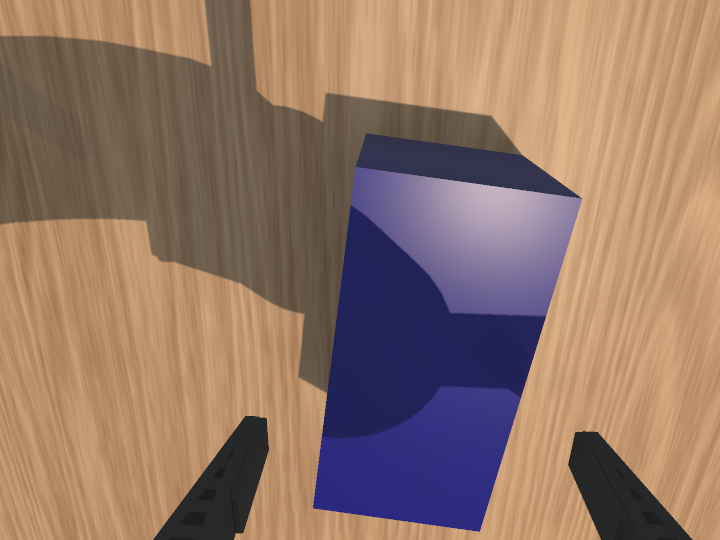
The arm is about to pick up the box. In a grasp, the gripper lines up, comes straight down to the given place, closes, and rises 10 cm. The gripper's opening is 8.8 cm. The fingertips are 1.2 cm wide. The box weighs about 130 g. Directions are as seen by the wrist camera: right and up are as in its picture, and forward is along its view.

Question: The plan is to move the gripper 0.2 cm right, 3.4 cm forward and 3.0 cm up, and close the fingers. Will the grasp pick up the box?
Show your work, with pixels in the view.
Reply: Open fingertips: (290, 319) and (537, 328)
Their height above the table: 4.1 cm
Way in: clear.
The fingers overlap it by 2.5 cm from their tips.
Width at the pads: 6.2 cm
Once gripped, the pads press on it about 5° from head-on.
Weight: about 130 g
Center of mass: (421, 325), 0.6 cm horizontally from the middle of where it's gripped
The pads can hold that.
Answer: Yes

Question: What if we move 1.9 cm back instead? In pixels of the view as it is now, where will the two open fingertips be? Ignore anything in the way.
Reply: (255, 456) and (601, 473)

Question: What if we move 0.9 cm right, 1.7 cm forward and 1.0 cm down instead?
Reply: (306, 447) and (578, 460)
